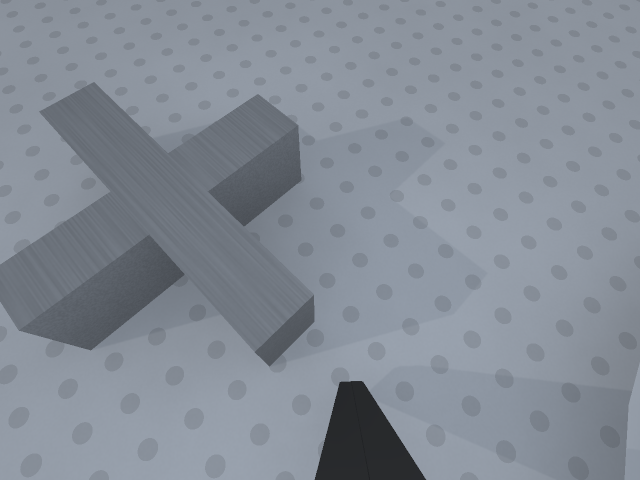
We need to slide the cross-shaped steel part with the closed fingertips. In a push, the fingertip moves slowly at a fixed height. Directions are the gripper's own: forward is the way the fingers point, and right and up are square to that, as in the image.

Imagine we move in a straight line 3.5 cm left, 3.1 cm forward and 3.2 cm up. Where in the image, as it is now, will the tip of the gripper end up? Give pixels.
(235, 247)

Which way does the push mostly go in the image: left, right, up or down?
up

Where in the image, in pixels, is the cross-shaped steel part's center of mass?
(177, 217)

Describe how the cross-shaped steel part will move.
It slides, and turns counterclockwise by about 10° (seen from above).
